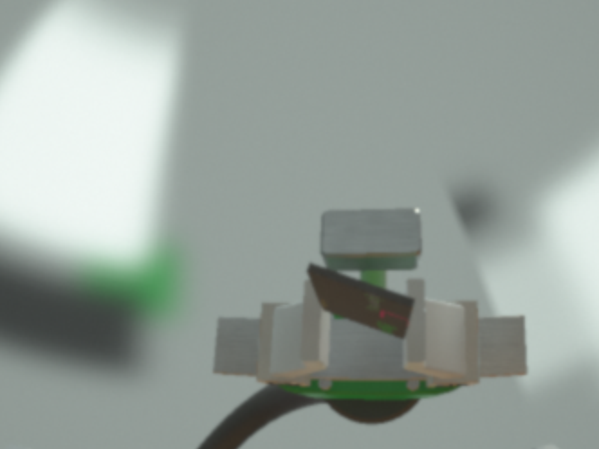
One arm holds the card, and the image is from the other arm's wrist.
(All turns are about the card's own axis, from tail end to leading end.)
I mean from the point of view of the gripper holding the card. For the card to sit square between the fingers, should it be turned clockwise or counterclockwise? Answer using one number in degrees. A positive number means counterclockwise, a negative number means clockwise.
-20.4
